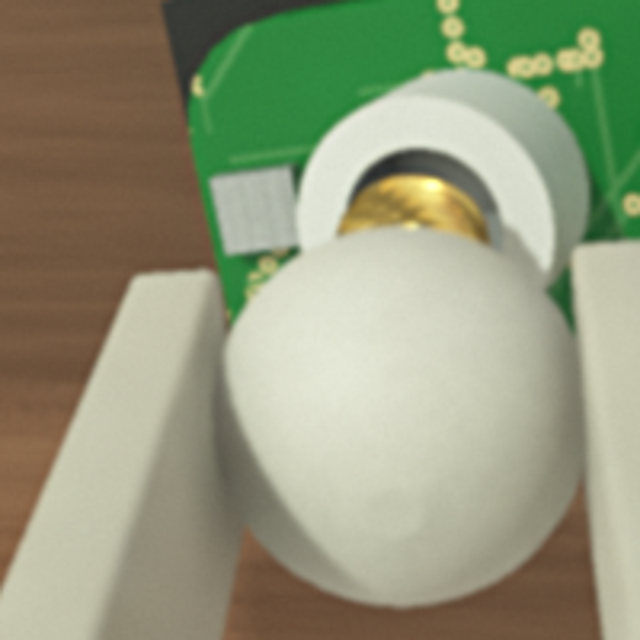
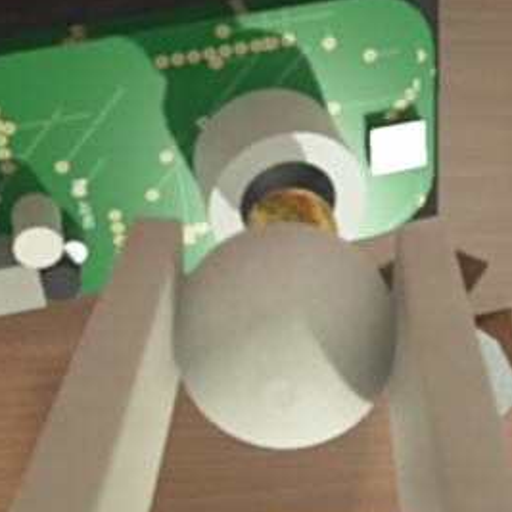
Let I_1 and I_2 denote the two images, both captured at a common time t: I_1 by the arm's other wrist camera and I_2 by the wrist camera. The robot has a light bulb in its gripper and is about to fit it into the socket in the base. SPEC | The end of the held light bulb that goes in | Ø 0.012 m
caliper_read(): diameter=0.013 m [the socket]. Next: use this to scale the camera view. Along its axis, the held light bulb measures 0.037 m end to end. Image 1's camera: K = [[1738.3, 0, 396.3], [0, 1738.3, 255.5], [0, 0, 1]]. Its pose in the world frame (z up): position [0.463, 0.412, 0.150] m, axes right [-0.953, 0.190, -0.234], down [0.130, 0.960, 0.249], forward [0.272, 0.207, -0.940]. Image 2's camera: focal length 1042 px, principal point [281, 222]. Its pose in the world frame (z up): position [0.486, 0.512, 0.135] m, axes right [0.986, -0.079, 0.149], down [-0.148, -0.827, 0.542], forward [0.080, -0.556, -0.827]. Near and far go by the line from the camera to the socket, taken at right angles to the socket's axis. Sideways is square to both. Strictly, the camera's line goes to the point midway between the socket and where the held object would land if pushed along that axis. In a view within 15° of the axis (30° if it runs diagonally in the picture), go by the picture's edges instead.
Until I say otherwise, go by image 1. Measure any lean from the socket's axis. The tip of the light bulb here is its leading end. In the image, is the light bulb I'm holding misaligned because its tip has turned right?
No
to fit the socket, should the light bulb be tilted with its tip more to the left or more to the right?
right
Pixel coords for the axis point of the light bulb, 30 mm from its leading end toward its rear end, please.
[399, 446]
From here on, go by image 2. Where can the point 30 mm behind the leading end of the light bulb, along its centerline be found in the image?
[283, 353]
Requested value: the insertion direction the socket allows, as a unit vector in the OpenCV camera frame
[-0.23, -0.53, 0.82]
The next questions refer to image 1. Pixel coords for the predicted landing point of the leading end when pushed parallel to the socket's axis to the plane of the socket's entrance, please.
[435, 227]
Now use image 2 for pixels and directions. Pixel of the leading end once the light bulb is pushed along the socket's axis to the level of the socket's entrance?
[280, 206]
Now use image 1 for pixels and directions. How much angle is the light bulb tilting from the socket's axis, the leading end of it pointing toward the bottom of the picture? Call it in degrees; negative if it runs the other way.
-8
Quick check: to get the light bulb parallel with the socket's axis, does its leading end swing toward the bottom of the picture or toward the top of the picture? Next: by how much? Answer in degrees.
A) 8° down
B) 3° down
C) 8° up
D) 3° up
A
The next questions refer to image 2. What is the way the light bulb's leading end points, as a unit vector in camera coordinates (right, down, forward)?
[0.03, -0.40, 0.92]
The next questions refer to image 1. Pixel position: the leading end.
[412, 246]
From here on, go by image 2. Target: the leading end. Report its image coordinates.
[291, 230]
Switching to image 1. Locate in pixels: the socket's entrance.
[422, 228]
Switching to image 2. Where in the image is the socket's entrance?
[288, 204]
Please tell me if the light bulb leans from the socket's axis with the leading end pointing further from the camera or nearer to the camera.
Further
